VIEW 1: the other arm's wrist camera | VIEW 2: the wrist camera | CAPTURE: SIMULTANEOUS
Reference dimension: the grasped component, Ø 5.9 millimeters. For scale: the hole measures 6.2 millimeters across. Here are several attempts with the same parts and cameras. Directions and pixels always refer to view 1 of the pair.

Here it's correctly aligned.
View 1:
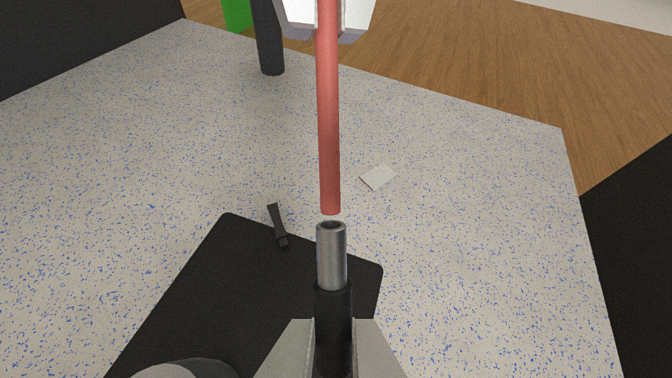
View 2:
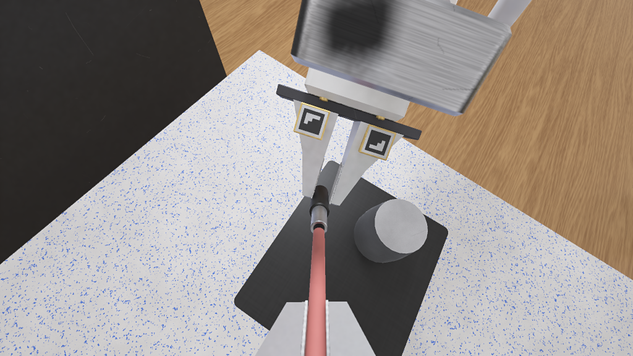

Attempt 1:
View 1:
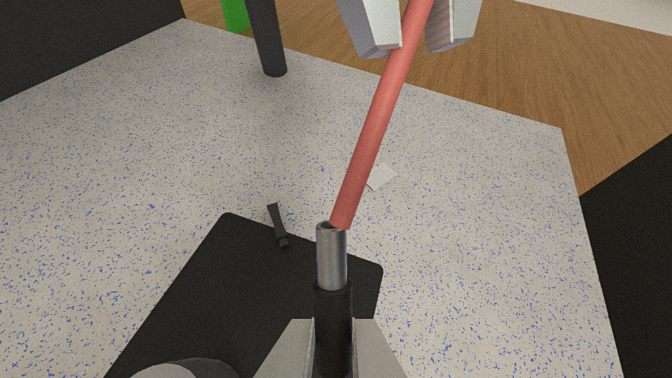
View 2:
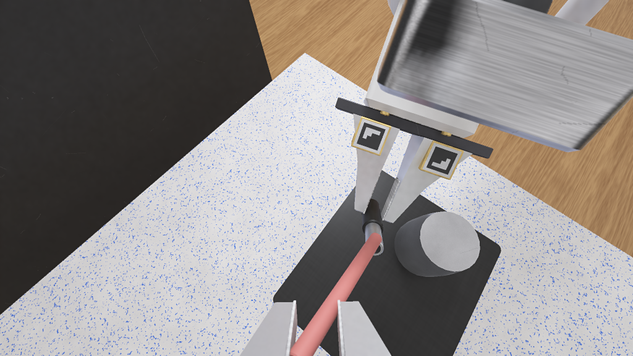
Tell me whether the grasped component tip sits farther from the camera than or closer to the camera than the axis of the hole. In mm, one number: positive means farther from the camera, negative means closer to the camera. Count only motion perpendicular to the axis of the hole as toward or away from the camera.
-7.9
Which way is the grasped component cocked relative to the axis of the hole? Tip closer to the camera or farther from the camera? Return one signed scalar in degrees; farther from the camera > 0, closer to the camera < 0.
-7
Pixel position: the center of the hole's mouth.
(330, 224)
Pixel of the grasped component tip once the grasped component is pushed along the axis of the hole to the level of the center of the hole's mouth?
(338, 235)
